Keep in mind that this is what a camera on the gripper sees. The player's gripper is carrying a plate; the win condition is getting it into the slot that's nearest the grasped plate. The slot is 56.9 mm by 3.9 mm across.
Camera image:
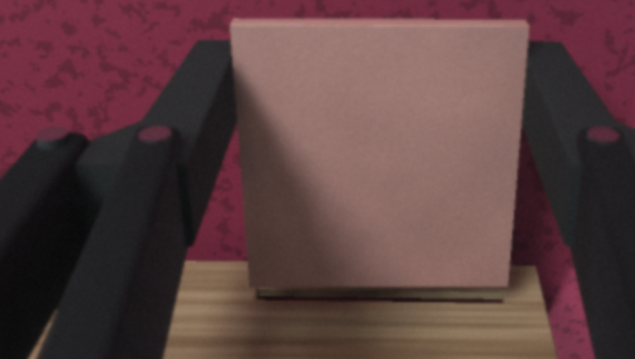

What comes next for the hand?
Shift the plate 6 mm away from the camera. Then push it straight in.
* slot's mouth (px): (380, 294)
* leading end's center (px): (378, 282)
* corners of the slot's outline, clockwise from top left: (258, 287), (502, 290), (504, 301), (255, 298)
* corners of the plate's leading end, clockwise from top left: (251, 277), (505, 277), (507, 287), (249, 287)
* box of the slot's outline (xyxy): [255, 287, 504, 301]
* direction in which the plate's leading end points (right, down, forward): [-0.01, 0.92, 0.39]
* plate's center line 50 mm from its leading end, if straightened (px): (379, 76)
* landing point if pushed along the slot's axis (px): (378, 311)
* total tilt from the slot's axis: 0 degrees
